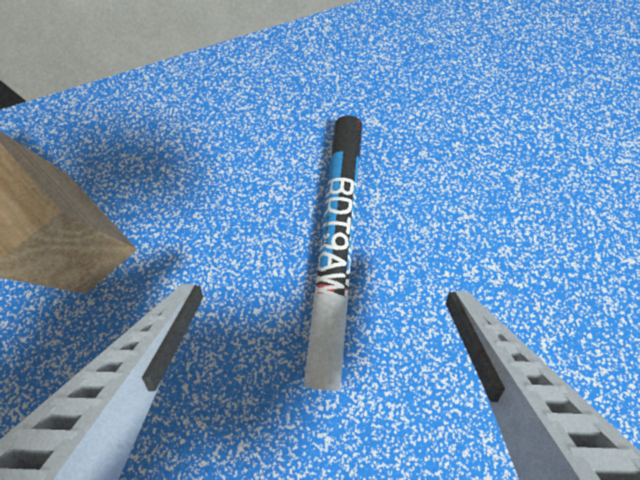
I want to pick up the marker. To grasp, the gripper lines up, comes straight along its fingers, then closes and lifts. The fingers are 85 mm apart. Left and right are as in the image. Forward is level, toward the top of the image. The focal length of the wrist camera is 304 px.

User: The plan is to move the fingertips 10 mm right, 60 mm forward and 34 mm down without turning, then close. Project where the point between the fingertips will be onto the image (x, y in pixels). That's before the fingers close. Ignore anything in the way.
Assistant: [342, 186]

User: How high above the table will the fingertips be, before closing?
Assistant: 15 mm

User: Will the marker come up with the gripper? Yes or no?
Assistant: No

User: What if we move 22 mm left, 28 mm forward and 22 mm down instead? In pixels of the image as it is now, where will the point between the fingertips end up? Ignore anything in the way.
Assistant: [273, 238]

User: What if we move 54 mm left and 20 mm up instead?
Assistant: [136, 284]

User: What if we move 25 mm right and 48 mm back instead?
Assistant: [407, 455]
